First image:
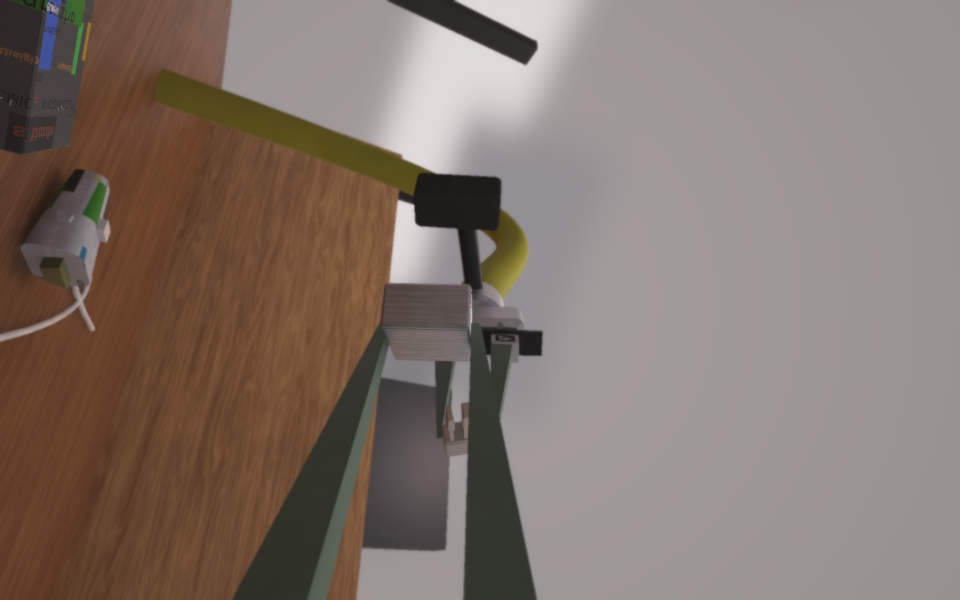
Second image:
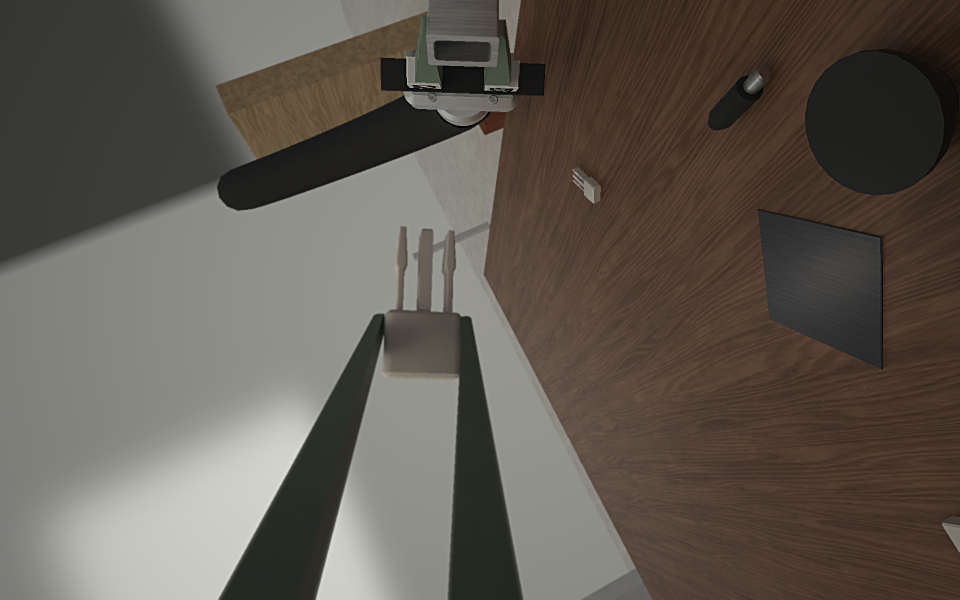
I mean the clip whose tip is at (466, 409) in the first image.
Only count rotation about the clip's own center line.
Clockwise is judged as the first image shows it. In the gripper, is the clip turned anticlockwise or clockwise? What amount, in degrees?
anticlockwise, 11°

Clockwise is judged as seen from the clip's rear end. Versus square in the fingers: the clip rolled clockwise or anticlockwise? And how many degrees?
clockwise, 11°

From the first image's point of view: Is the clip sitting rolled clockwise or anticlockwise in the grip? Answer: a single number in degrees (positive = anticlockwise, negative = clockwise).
11

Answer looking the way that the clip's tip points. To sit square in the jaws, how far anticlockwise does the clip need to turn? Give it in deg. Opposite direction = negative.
11
